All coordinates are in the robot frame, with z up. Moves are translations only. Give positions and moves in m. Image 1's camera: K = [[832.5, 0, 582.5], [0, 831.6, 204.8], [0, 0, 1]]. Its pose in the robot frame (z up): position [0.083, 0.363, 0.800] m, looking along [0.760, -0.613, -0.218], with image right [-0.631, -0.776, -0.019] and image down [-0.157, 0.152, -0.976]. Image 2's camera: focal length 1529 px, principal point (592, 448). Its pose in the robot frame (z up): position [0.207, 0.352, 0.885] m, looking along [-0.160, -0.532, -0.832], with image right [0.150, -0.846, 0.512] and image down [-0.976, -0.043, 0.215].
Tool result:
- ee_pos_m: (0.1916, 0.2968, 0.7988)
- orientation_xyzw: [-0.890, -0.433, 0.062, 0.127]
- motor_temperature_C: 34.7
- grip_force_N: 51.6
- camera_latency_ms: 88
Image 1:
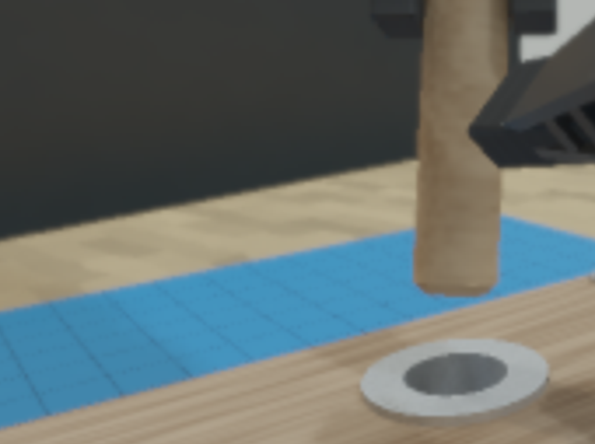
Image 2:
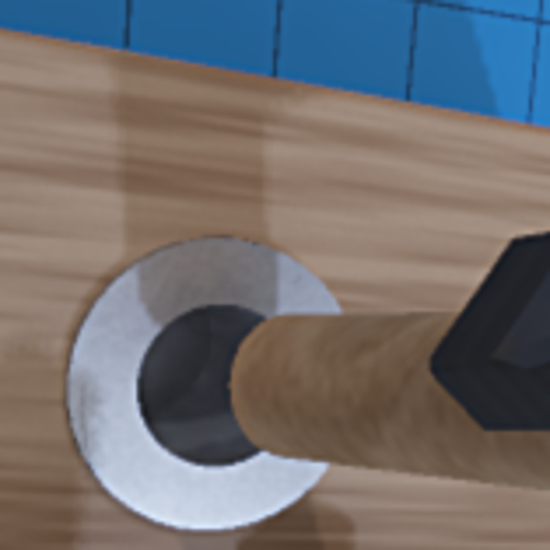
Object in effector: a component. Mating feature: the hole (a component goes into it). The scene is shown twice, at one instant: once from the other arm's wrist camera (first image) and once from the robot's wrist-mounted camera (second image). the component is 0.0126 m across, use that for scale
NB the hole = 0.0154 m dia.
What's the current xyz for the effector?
(0.1916, 0.2968, 0.7988)
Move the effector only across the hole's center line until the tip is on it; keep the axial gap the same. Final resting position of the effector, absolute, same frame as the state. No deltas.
(0.1893, 0.2986, 0.7988)
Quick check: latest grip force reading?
51.6 N
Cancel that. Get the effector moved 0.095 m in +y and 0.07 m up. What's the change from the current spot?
(0.0000, 0.0950, 0.0700)
